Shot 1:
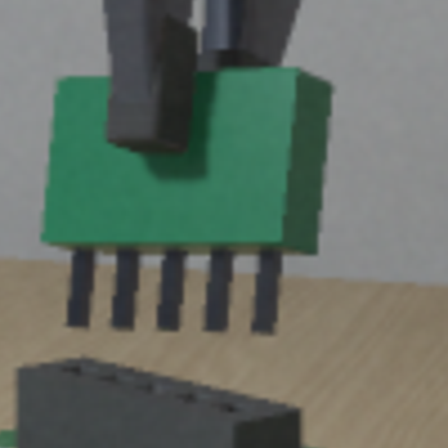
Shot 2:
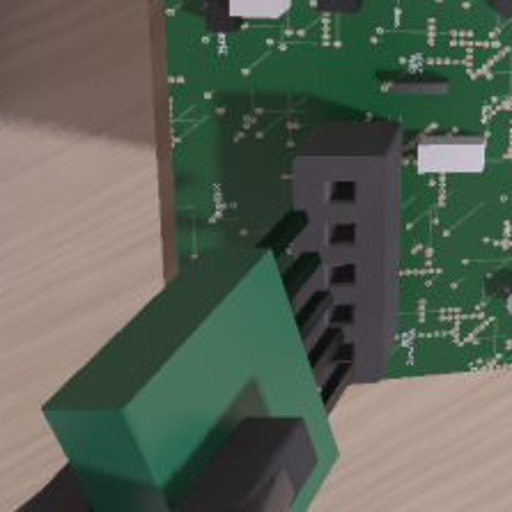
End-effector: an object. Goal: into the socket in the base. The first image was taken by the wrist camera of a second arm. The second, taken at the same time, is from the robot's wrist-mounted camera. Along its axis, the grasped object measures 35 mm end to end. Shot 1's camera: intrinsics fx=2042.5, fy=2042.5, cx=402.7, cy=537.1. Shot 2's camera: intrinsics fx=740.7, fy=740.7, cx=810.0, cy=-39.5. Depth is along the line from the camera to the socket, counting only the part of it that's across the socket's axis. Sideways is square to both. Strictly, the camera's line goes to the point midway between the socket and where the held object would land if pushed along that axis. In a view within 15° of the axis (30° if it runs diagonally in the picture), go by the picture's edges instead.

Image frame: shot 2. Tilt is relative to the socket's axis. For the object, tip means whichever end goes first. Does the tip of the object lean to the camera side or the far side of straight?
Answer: It leans to the camera side, by 13°.
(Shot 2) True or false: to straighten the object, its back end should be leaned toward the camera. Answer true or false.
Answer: true
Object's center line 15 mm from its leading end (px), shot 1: [178, 223]
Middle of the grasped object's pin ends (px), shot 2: [324, 295]
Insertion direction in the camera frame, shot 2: [-0.29, -0.26, 0.92]
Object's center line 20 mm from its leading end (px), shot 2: [236, 412]
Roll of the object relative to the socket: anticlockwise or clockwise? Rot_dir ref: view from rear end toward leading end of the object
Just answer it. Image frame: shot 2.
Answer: Anticlockwise
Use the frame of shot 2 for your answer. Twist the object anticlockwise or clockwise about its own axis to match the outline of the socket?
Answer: Clockwise
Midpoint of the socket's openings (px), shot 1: [154, 387]
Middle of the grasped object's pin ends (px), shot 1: [167, 331]
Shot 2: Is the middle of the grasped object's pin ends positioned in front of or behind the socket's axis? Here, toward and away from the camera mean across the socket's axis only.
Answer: In front
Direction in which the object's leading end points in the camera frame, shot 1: [-0.10, 1.00, -0.01]
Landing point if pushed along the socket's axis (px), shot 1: [167, 390]
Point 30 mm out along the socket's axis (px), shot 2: [273, 421]
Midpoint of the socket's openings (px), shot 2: [340, 275]
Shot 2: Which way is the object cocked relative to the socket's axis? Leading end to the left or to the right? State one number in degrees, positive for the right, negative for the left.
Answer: 11
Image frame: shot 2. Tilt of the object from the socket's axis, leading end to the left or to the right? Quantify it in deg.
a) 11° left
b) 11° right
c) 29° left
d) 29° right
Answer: b
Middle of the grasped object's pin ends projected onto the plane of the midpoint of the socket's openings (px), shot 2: [340, 262]
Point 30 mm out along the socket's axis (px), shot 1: [155, 172]
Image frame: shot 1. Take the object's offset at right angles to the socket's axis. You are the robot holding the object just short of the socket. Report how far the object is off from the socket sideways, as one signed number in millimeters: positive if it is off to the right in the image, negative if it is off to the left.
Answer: +1.8 mm
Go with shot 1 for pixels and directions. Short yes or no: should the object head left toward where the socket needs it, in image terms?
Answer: Yes
